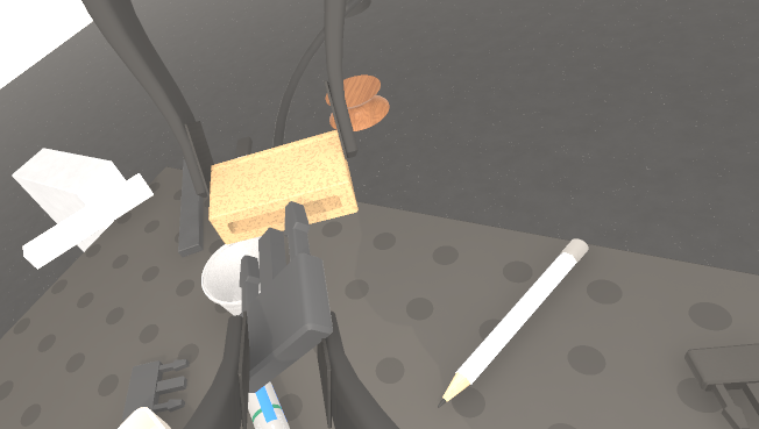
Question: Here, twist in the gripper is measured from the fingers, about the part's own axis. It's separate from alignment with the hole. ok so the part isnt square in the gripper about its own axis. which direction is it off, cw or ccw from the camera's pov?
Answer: cw
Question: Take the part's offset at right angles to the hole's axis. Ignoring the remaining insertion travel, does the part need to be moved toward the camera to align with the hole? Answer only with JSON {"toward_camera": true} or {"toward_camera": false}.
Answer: {"toward_camera": true}
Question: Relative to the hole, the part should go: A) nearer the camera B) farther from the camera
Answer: A
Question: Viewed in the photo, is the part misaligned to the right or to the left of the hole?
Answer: Left
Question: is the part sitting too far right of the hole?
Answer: no
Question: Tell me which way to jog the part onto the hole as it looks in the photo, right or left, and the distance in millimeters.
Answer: Right, 4.5 millimeters
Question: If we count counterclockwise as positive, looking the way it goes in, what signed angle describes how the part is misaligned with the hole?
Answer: 42.2°
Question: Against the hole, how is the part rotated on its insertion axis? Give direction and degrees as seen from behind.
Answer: Anticlockwise 42.2°
